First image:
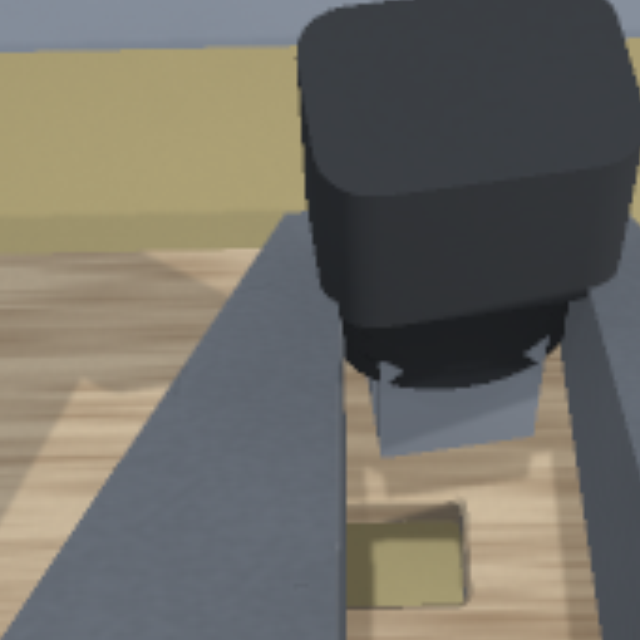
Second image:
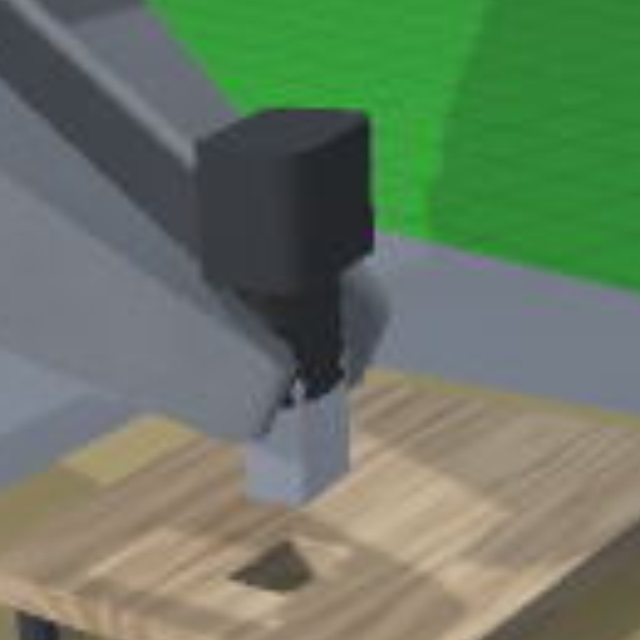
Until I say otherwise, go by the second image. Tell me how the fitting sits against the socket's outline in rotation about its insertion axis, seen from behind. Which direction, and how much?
Counterclockwise, 8 degrees
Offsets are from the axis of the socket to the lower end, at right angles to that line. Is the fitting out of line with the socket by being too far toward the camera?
Yes
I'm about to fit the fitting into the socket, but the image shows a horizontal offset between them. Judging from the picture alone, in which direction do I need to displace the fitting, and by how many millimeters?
Left, 2 mm.
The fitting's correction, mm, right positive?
-2 mm
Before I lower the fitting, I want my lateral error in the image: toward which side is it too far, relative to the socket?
The right.
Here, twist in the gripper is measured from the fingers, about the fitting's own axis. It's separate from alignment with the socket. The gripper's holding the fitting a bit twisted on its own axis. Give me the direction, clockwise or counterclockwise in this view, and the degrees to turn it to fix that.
Clockwise, 8°
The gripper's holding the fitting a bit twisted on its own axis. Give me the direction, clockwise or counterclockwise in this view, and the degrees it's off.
Counterclockwise, 8°
